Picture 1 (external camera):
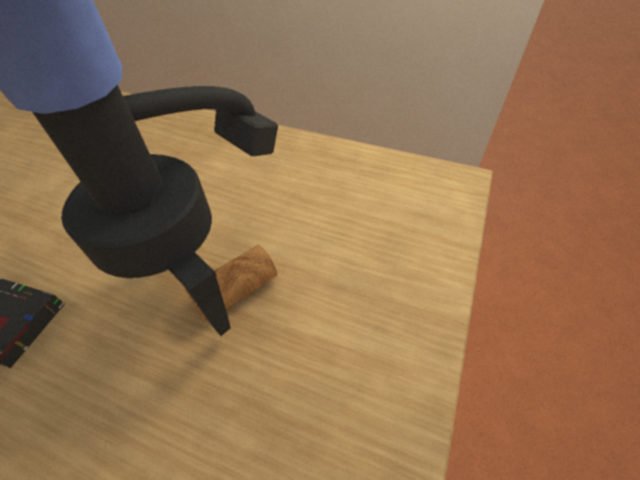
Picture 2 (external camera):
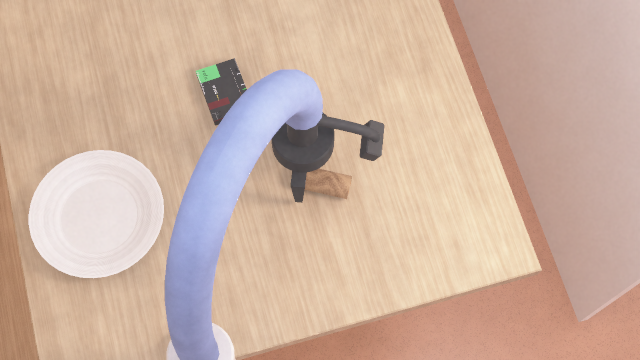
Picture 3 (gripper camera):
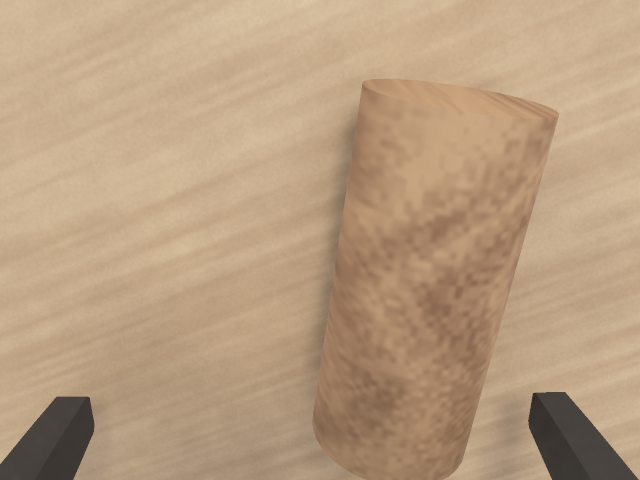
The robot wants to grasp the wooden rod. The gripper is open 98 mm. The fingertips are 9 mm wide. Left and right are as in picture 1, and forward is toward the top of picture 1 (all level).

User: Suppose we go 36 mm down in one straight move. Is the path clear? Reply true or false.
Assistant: false
